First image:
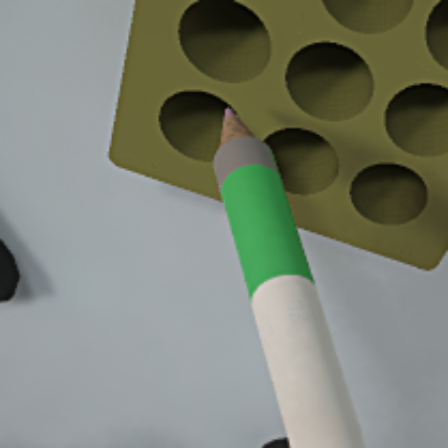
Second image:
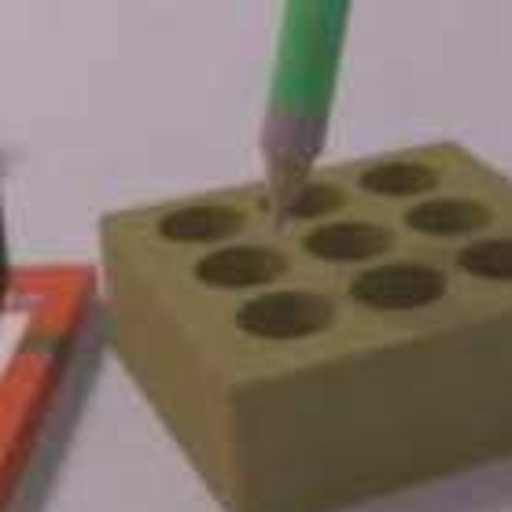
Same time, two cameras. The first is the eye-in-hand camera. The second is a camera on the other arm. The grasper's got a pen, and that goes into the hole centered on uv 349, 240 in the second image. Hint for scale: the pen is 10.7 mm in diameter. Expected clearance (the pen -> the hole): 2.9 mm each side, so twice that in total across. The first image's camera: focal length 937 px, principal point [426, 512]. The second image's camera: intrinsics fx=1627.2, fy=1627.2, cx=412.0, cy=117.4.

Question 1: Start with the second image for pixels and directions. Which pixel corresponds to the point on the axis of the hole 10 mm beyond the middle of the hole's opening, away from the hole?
[346, 187]
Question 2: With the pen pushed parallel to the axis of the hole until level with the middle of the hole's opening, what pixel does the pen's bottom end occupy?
[277, 278]
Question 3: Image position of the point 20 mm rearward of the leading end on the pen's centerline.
[297, 114]
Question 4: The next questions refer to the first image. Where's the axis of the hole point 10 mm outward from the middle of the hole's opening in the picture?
[325, 117]
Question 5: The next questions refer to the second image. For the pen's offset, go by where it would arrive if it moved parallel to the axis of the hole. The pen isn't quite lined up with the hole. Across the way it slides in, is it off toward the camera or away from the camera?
toward
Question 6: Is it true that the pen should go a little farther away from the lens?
Yes
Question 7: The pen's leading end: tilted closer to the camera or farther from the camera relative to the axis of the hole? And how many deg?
12° closer
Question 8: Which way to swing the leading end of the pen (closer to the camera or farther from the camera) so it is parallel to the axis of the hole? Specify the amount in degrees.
12° farther
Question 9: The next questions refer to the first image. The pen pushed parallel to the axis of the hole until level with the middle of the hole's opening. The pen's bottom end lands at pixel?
[234, 82]
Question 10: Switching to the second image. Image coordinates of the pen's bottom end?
[274, 233]
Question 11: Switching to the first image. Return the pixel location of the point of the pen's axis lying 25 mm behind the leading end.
[256, 204]
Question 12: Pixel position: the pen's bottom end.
[228, 110]
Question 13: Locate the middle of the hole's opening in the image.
[329, 83]
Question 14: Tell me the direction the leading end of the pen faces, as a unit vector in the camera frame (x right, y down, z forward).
[-0.29, -0.84, 0.46]
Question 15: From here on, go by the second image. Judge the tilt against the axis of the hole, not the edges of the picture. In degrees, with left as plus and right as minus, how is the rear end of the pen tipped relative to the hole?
-14°
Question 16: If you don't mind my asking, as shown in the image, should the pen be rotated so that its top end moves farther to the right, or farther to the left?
Its top end should move 14° farther to the left.
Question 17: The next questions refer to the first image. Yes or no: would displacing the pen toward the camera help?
Yes
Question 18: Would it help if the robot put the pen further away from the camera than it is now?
No
